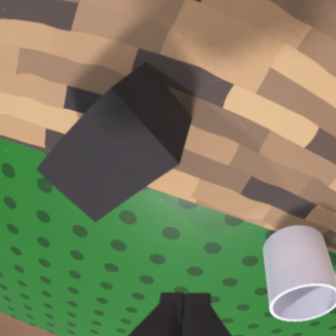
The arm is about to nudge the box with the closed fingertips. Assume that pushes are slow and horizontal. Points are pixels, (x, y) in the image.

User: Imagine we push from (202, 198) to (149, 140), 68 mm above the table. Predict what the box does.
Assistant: It slides, and turns counterclockwise by about 30° (seen from above).
